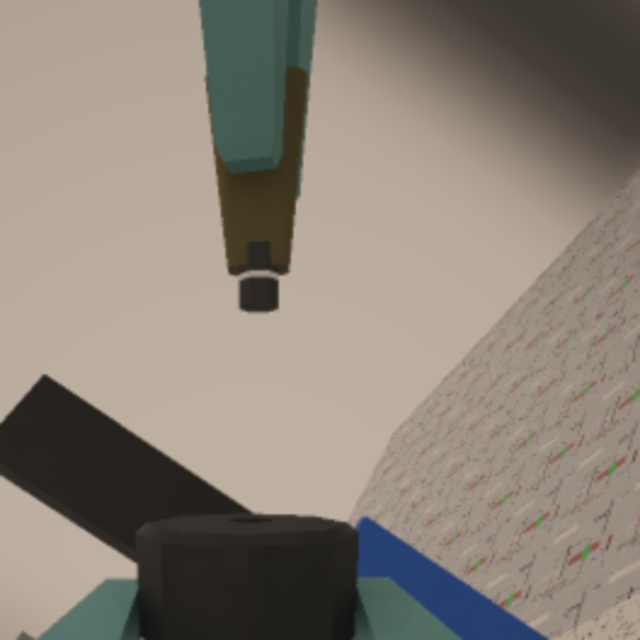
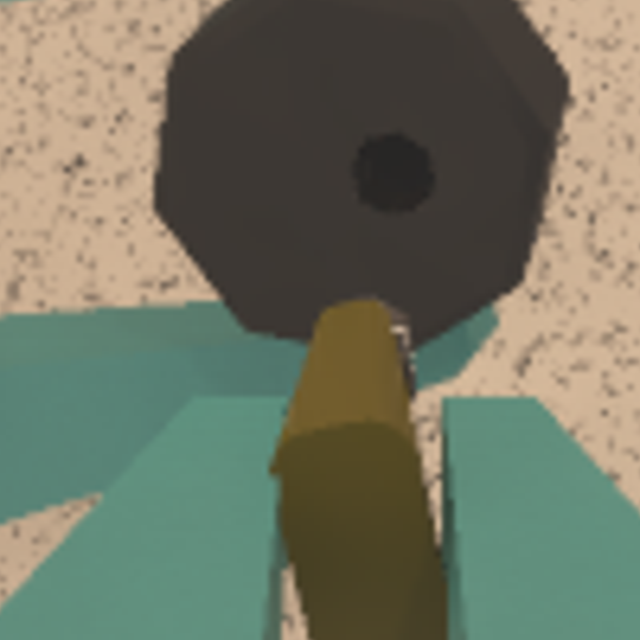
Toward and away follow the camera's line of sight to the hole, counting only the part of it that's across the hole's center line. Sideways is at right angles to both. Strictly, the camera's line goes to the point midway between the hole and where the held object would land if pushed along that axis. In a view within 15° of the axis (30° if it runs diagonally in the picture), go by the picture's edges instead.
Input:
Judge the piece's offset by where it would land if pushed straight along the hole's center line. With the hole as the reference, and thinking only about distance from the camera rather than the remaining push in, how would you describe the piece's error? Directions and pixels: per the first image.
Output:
Further from the camera than the target
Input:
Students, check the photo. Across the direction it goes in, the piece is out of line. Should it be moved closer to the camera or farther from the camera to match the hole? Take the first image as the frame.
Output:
Closer
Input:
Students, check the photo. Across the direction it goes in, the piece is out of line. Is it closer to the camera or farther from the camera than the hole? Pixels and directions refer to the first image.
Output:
Farther
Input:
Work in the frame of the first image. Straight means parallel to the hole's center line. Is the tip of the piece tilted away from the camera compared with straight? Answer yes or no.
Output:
no
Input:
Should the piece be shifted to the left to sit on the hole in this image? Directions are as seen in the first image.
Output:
Yes
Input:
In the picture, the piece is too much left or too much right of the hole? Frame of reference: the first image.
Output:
Too much right
